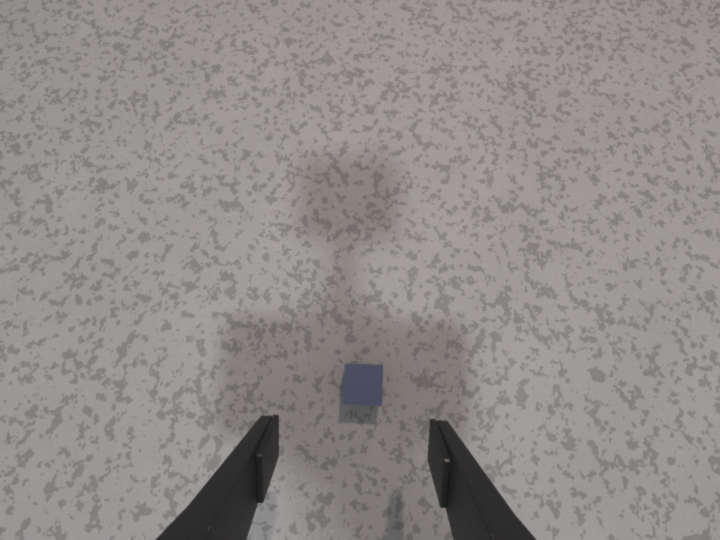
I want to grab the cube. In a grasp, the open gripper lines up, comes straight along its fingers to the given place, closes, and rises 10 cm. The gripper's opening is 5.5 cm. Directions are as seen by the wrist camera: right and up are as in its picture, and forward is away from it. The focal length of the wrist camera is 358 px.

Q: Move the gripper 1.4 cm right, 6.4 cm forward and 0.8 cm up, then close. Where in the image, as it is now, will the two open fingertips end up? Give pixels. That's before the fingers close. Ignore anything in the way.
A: (330, 365) and (430, 368)

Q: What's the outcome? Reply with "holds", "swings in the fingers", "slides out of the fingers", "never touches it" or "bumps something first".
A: holds

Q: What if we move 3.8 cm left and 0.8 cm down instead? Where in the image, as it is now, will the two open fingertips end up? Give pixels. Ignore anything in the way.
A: (177, 458) and (326, 462)

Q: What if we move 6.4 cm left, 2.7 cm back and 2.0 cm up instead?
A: (40, 410) and (227, 415)
